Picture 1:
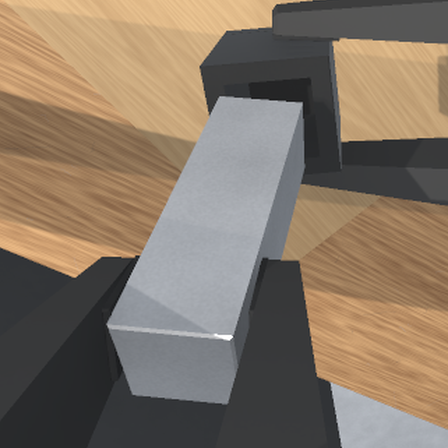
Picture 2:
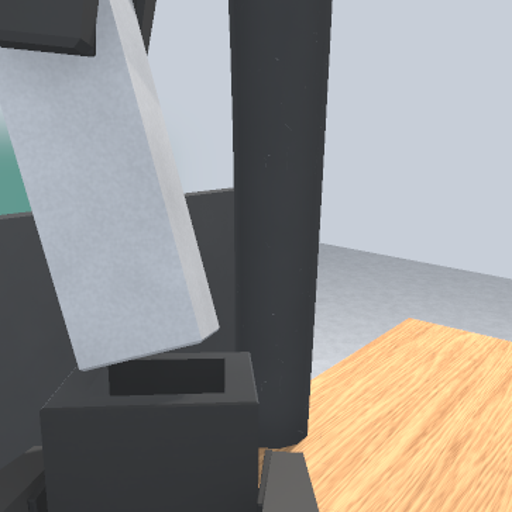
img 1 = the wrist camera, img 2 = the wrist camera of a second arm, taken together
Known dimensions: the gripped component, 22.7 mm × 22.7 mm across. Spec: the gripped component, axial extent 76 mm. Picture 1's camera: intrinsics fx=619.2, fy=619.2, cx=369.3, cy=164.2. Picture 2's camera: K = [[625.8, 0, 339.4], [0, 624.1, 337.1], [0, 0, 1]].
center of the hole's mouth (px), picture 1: (273, 122)
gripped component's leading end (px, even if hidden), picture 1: (264, 132)
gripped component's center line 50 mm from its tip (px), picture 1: (216, 265)
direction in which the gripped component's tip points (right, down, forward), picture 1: [0.08, -0.63, 0.78]
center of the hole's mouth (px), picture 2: (162, 375)
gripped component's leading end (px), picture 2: (156, 349)
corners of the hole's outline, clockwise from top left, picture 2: (107, 360), (224, 358), (225, 392), (83, 396)
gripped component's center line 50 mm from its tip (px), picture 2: (85, 96)
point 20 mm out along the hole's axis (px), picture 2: (158, 275)
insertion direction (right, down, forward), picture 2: [-0.03, 0.97, 0.22]
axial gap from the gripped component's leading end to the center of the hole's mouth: 5 mm
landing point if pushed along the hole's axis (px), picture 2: (157, 372)
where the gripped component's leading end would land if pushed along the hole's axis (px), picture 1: (266, 126)
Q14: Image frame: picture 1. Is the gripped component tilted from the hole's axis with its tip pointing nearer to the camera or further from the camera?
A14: nearer
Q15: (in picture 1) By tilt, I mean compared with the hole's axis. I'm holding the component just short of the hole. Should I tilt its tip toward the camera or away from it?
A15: Away from the camera.
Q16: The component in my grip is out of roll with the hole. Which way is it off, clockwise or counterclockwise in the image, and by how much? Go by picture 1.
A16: Clockwise, by 7°.
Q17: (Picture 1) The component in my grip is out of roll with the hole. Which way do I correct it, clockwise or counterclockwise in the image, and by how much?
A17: Counterclockwise, by 7°.
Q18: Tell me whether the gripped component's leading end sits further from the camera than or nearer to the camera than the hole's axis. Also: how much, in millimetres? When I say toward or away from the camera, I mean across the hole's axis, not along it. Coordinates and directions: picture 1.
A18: further, 2 mm
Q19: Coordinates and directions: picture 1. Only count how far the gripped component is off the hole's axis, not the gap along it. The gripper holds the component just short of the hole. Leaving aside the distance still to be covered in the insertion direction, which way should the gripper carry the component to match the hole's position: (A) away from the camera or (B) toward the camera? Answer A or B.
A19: B
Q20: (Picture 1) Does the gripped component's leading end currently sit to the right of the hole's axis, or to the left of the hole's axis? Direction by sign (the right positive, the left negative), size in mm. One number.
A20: -2
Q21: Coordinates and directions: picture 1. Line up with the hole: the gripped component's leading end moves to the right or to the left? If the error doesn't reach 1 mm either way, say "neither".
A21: right
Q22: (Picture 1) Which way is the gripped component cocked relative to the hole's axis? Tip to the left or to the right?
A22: right
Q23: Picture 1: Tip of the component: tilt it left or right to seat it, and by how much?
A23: Left by 2°
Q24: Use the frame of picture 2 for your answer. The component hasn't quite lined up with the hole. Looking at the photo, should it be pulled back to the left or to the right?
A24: It should be pulled back to the right.
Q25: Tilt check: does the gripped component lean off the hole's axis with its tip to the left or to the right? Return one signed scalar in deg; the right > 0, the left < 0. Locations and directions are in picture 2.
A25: 13
